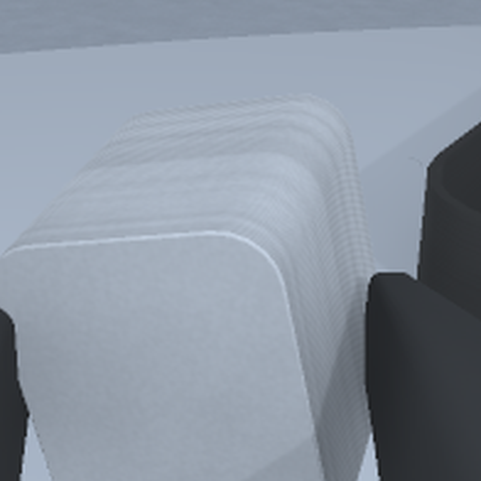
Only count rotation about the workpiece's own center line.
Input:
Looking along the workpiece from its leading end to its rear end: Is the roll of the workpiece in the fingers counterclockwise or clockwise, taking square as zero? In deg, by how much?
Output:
clockwise, 14 deg
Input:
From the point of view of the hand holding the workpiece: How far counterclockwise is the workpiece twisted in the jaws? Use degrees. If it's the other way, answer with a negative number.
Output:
14
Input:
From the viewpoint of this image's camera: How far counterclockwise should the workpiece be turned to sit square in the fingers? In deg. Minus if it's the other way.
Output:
-14
